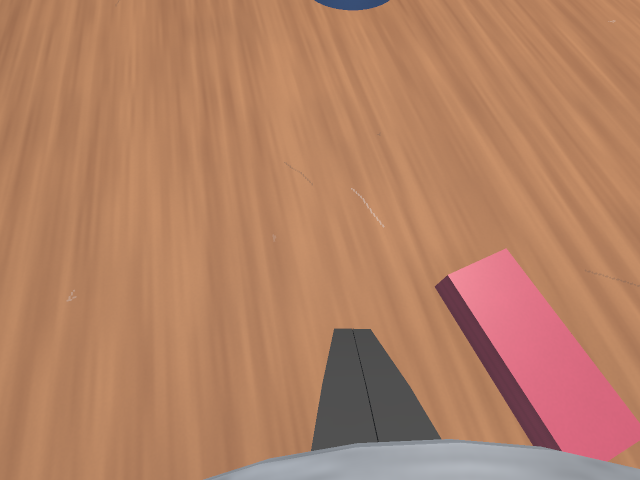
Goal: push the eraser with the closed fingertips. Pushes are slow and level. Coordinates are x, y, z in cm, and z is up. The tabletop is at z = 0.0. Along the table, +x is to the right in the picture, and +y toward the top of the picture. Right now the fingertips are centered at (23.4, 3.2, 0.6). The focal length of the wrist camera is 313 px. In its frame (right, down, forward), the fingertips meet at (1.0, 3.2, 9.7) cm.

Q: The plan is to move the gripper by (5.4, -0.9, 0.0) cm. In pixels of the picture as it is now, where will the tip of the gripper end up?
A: (535, 375)

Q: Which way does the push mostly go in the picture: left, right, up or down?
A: right

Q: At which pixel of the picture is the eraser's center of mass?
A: (524, 349)

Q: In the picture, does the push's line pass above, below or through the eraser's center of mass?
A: Below it

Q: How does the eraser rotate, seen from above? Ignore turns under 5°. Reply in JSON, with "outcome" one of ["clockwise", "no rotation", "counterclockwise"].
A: {"outcome": "counterclockwise"}

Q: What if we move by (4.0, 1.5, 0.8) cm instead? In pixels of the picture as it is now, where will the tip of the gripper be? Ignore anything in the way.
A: (483, 289)

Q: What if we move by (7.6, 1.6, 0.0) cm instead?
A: (578, 291)
